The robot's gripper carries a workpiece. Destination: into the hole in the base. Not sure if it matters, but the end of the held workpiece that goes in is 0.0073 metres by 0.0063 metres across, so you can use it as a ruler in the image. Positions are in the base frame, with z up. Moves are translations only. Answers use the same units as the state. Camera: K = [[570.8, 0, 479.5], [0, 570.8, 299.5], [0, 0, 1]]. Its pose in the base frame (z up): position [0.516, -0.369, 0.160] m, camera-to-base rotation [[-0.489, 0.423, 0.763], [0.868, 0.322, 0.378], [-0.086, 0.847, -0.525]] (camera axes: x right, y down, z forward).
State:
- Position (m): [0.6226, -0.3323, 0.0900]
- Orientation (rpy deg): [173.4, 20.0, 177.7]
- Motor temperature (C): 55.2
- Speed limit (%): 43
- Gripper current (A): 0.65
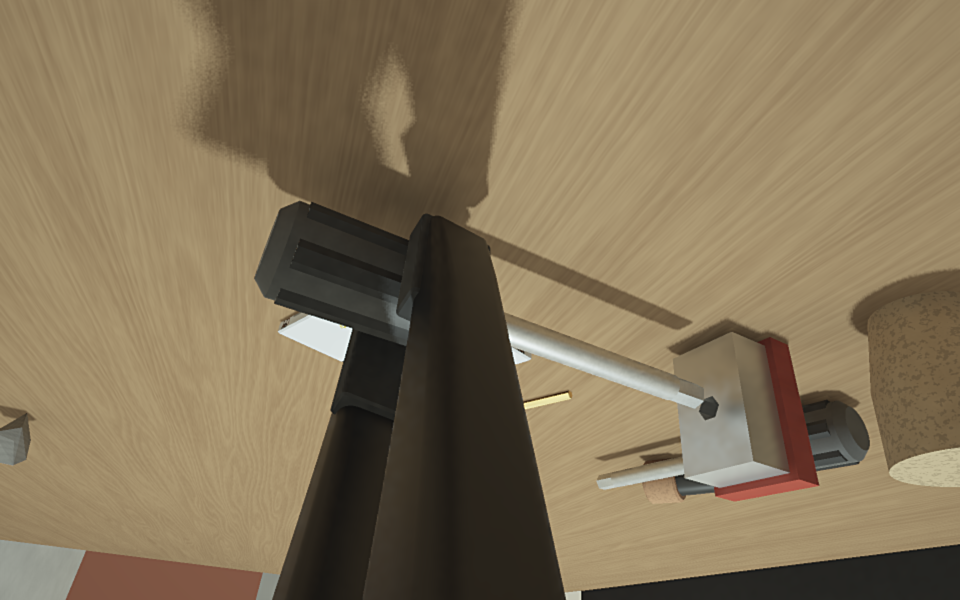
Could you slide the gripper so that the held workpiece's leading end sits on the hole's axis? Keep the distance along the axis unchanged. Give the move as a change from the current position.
[0.0022, 0.0000, 0.0009]
